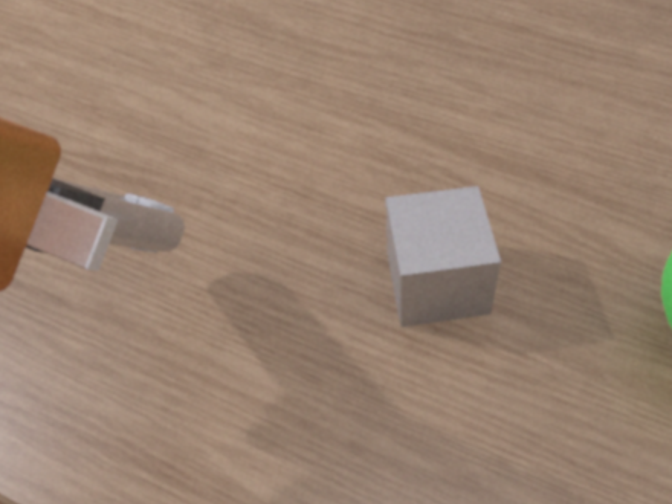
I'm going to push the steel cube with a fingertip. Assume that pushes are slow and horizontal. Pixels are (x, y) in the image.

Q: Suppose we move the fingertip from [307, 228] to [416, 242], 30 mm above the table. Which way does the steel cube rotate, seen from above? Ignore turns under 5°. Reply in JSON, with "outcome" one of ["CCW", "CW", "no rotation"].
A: {"outcome": "no rotation"}
